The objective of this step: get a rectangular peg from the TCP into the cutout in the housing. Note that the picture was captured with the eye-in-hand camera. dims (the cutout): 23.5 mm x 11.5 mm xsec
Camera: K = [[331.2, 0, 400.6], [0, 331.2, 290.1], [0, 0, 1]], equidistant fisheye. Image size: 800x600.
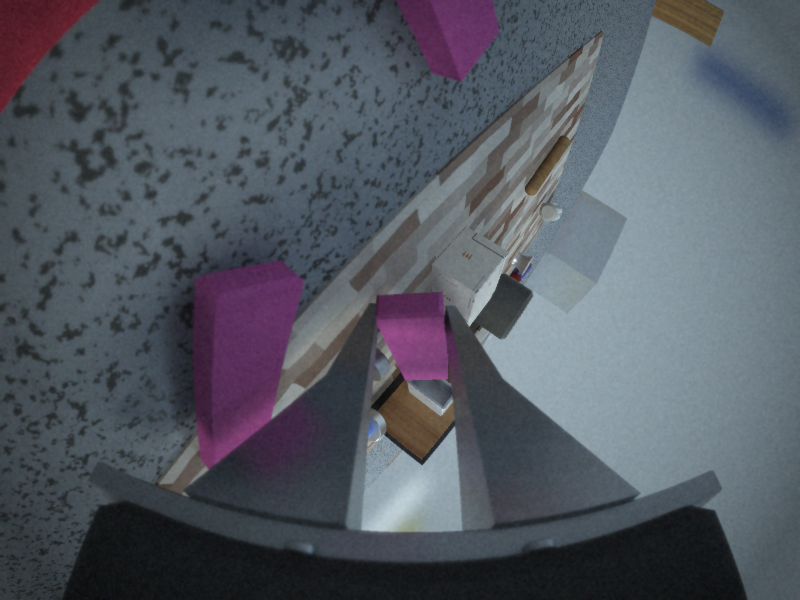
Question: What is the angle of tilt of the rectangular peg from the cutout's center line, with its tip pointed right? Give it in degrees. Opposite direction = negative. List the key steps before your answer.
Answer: Tip at (426, 372)
50 mm back along its center line: (415, 330)
If it were straight, that would be at (427, 336)
The difference has a component of 12.0 px left
At about 2.87 px/mm, that's 12.0 / 2.87 = 4.2 mm
Its back end leans asin(4.2 / 50) = 5° that way, so its tip points right
Final answer: +5
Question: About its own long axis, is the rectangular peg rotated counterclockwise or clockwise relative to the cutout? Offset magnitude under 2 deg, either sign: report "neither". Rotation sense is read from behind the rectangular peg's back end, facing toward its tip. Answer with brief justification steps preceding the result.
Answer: Across its tip, its midline runs from (408, 372) to (445, 371)
Matched to the cutout, that would run from (412, 361) to (441, 382)
So it's rolled about 39° counterclockwise
Final answer: counterclockwise
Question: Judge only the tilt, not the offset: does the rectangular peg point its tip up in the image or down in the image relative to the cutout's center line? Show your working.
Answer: Tip at (426, 372)
50 mm back along its center line: (415, 330)
If it were straight, that would be at (427, 336)
The difference has a component of 6.5 px up in the image
At about 2.67 px/mm, that's 6.5 / 2.67 = 2.4 mm
Its back end leans asin(2.4 / 50) = 3° that way, so its tip points down in the image
Final answer: down
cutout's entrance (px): (432, 386)
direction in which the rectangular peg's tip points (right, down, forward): [0.15, 0.52, 0.84]
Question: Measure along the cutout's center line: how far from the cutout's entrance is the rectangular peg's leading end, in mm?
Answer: Unclear from nearly end-on: roughly 22 to 41 mm. A side view would help.
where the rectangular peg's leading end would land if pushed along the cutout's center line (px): (426, 383)
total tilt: 6 deg
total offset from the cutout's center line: 3.8 mm
